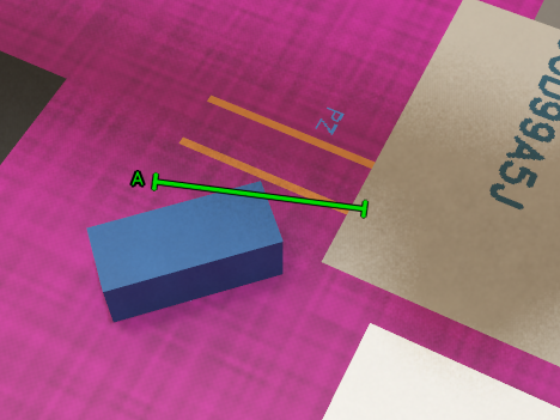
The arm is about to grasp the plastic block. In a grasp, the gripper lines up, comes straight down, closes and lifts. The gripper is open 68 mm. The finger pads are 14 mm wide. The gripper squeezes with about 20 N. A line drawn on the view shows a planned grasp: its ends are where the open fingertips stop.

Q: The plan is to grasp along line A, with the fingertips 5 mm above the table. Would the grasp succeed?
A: No
